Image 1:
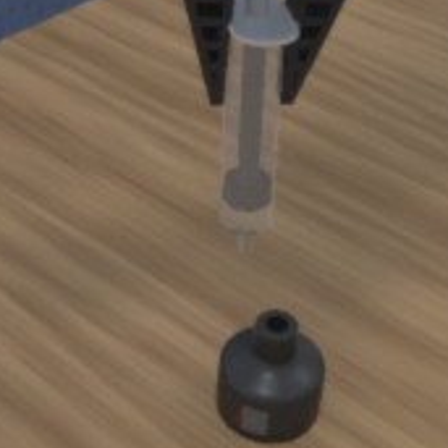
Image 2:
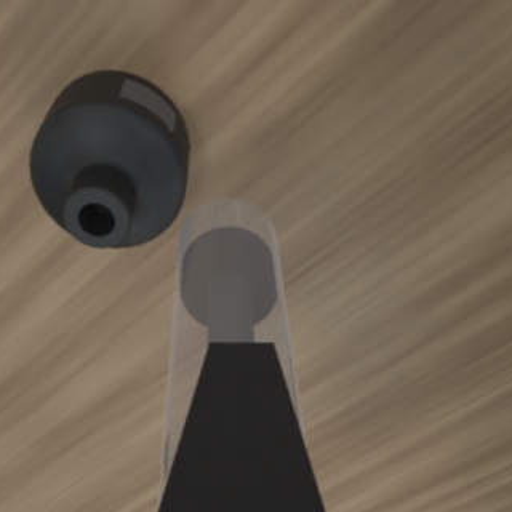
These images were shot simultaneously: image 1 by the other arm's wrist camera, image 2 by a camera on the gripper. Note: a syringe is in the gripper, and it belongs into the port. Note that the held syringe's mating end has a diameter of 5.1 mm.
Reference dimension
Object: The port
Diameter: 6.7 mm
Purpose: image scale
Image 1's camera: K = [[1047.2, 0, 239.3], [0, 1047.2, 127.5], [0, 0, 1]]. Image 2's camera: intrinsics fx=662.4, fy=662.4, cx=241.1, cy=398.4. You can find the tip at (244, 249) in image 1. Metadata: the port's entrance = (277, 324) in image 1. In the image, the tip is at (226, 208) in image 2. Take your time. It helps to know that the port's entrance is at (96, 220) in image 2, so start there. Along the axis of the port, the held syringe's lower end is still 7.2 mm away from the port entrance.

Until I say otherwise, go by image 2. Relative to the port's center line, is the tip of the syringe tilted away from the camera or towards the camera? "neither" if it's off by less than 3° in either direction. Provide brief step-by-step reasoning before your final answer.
Tip at (226, 208)
30 mm back along its center line: (229, 312)
If it were straight, that would be at (224, 317)
The difference has a component of 6.2 px towards the camera
At about 6.14 px/mm, that's 6.2 / 6.14 = 1.0 mm
Its back end leans asin(1.0 / 30) = 2° that way, so its tip points away from the camera
Answer: neither
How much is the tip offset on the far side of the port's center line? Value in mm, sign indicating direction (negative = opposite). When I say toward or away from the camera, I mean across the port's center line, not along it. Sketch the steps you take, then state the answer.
Image 2: tip at (226, 208), port at (96, 220)
Image 1: tip at (244, 249), port at (277, 324)
Let g be the gap along the axis, d the offset away from image 2's camera, and s the offset to the right in image 2
s ≈ 21.6 mm
In image 2 it looks -8.9 mm out along the axis: 0.51 g + 0.85 d - 0.14 s = -8.9
In image 1 it looks 20.0 mm out along the axis: 0.71 g + 0.03 d + 0.7 s = 20.0
Solving: g = 7.4 mm, d = -11.3 mm
Answer: -11.3
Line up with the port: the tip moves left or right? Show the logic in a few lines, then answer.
Tip at (226, 208), port at (96, 220)
Gap along the axis ≈ 7.2 mm
Pushed straight in, it lands at (227, 188)
Its miss has a component of 123.7 px right
Scale that way ≈ 5.73 px/mm
Offset = 123.7 / 5.73 = 21.6 mm
Answer: left
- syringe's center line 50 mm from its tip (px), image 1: (251, 104)
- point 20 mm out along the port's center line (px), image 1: (284, 270)
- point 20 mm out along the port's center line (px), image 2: (77, 282)
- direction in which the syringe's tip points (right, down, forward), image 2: [-0.03, -0.67, 0.74]
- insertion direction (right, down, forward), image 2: [-0.01, -0.69, 0.72]
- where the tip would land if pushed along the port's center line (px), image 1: (242, 267)
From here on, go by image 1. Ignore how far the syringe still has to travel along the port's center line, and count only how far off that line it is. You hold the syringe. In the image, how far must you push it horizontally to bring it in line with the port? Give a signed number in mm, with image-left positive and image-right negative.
-11.6 mm
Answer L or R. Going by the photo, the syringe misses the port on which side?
L
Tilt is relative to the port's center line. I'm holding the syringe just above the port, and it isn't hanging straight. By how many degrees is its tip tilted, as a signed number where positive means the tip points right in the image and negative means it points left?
2°
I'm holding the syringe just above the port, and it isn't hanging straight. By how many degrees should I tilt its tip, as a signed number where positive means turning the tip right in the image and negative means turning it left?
-2°
